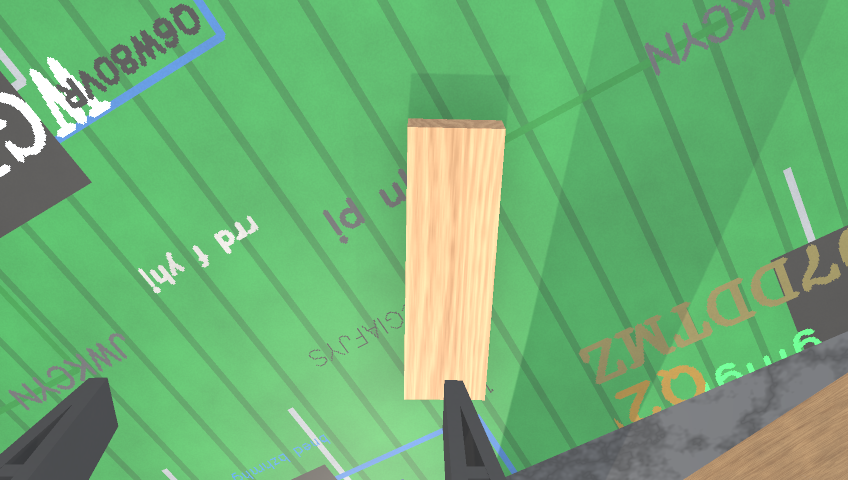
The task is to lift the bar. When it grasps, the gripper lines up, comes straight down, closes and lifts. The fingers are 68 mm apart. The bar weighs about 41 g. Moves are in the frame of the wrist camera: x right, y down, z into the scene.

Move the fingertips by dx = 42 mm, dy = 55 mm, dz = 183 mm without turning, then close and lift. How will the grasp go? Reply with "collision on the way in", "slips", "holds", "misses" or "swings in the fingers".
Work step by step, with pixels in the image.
Open fingertips: [378, 422] and [518, 422]
Their height above the table: 12 mm
Way in: clear.
Between the pads: nothing. They close 9 mm to the side of it.
Answer: misses

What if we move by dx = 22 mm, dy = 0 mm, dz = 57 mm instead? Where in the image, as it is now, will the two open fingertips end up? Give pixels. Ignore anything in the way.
[279, 354] and [511, 356]

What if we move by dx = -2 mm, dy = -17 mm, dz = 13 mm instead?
[130, 315] and [431, 317]

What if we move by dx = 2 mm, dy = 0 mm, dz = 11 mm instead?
[146, 390] and [452, 392]
